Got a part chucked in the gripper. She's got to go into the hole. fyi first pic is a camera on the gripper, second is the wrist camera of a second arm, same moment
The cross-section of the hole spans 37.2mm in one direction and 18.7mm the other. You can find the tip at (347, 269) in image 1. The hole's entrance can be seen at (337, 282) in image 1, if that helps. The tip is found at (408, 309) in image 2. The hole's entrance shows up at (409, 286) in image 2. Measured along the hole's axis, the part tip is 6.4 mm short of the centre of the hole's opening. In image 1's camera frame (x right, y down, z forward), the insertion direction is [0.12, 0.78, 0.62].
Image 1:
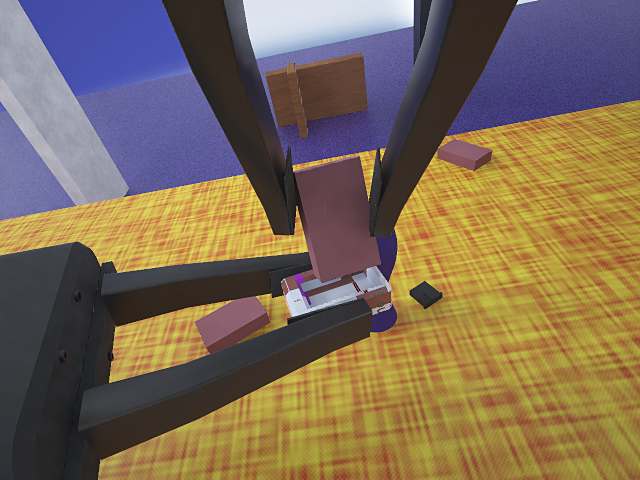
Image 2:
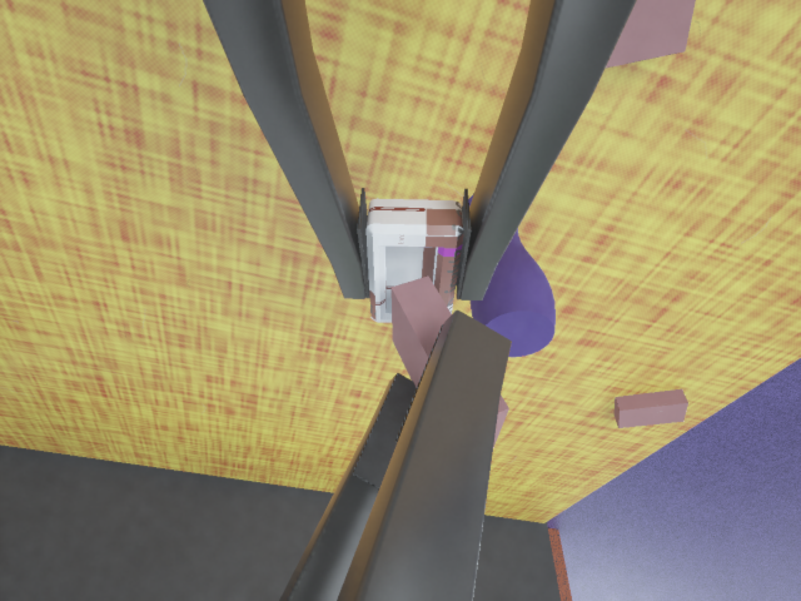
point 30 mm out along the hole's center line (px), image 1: (332, 238)
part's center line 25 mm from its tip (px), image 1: (337, 224)
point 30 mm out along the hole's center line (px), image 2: (408, 353)
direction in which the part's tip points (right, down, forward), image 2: [-0.37, -0.71, 0.60]
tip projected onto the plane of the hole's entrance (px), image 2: (409, 297)
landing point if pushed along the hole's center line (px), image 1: (348, 278)
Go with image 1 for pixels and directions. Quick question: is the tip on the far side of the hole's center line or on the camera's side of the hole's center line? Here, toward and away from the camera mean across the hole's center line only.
far side
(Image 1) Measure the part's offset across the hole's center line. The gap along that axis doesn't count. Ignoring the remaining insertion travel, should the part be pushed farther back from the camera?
No.
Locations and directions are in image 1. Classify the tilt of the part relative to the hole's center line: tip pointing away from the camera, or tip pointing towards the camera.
towards
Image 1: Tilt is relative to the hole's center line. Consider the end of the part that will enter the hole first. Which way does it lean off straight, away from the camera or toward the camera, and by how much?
Toward the camera, 23°
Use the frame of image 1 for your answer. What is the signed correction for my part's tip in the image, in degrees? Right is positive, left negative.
-6°
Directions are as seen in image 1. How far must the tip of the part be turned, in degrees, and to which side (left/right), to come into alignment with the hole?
6 degrees, left
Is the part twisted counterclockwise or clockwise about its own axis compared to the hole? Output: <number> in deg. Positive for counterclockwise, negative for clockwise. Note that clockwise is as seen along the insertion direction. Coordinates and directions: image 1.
1
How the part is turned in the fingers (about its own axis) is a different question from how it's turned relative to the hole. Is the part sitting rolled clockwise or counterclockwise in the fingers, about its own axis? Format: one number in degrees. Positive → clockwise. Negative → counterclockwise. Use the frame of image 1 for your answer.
-18
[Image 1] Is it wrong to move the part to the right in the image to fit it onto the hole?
Yes
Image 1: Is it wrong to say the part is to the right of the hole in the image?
No
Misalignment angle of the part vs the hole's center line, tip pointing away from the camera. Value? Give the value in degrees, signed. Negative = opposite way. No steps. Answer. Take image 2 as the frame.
-1
